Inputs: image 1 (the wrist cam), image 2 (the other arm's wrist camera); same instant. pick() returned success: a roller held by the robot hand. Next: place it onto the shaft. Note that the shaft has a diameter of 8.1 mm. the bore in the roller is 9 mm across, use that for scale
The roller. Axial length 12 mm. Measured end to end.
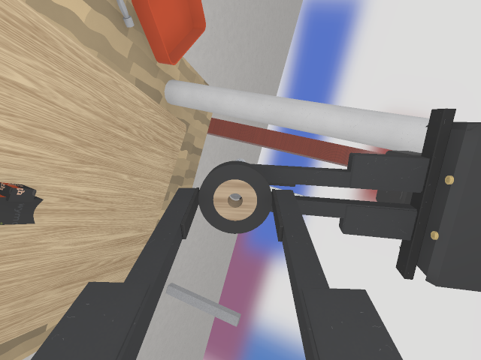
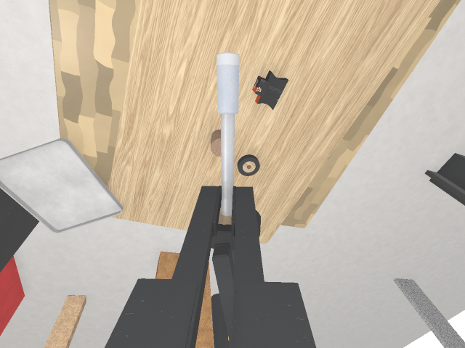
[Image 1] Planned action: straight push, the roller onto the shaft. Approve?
Yes. It's lined up and straight, so slide it straight on.
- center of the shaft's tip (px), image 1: [236, 193]
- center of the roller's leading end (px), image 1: [236, 194]
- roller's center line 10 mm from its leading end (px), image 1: [235, 199]
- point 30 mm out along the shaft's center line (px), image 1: [233, 211]
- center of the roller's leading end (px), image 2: [227, 214]
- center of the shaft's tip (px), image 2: [227, 213]
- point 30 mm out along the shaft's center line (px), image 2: [227, 252]
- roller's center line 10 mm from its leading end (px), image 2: [227, 228]
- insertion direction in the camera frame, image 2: [0.01, -0.96, -0.27]
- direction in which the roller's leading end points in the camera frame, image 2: [0.01, -0.96, -0.27]
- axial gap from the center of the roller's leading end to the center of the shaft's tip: 1.3 mm
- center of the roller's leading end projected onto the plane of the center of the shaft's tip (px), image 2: [227, 213]
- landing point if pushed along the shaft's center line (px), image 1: [236, 193]

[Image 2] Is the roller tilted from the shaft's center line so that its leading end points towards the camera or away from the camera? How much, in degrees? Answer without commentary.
0 deg
